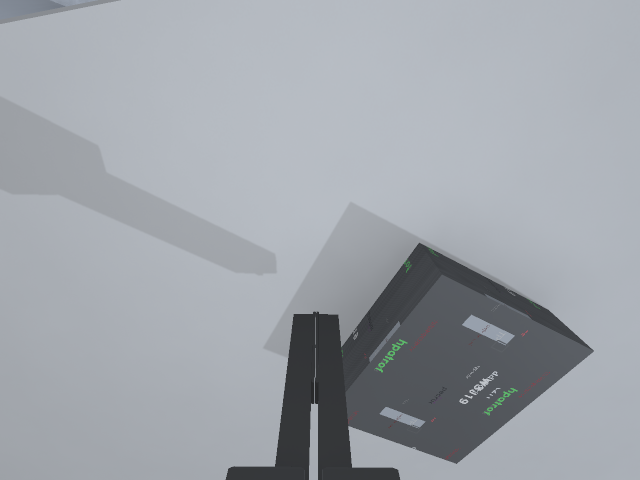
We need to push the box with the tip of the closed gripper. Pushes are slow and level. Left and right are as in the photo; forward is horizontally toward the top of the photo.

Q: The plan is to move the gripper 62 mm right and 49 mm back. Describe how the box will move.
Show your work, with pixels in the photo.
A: The push goes from (315, 321) to (430, 392).
In the photo, it goes mostly right.
The center of mass is at (439, 362). Projected to the push's height, it's at (445, 375).
The push's line passes below the center of mass.
Pushing right, below the center of mass, turns it counterclockwise.
Answer: It slides, and turns counterclockwise by about 25° (seen from above).

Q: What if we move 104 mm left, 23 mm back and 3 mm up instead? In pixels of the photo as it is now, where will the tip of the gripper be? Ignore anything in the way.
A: (105, 363)

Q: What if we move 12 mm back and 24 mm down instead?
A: (316, 310)

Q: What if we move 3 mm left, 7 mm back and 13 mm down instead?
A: (310, 314)
